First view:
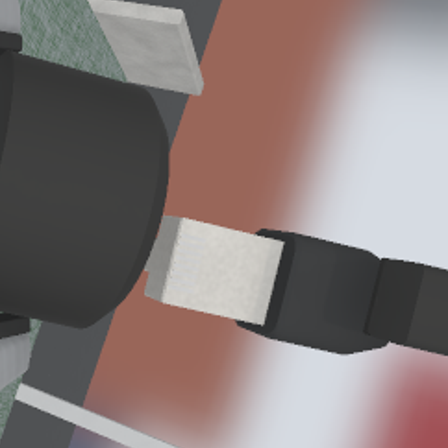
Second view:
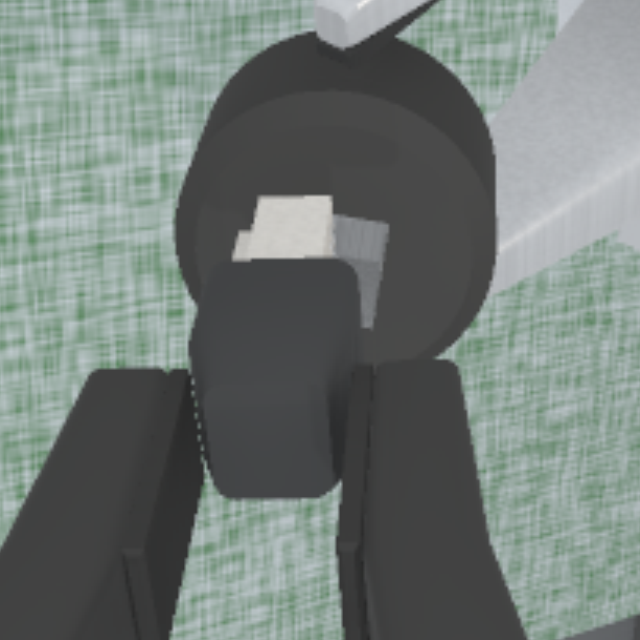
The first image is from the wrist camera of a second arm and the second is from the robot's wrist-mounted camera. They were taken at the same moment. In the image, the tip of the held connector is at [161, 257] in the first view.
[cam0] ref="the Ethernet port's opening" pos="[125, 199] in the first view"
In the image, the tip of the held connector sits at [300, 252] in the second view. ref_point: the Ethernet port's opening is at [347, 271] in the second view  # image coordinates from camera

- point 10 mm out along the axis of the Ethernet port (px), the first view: [196, 217]
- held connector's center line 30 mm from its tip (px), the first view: [359, 303]
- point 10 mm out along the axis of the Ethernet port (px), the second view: [339, 320]
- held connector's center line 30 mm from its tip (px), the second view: [272, 427]
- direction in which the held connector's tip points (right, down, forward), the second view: [0.01, -0.57, 0.82]
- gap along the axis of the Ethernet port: 8.2 mm
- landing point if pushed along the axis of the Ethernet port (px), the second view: [308, 215]
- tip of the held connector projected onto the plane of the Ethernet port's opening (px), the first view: [105, 243]

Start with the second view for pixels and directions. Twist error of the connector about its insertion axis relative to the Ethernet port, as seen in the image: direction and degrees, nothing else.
counterclockwise 12°

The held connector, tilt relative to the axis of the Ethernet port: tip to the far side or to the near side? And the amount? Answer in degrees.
0°

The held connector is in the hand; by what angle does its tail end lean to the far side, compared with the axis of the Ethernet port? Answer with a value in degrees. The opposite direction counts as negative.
0

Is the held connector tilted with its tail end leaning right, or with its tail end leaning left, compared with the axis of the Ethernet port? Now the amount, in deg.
right, 1°

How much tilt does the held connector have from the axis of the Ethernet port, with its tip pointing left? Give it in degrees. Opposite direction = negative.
1

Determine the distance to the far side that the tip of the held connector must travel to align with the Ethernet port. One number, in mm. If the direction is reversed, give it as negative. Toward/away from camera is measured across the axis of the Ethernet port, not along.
5.2

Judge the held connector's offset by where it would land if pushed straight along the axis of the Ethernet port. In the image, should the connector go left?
No
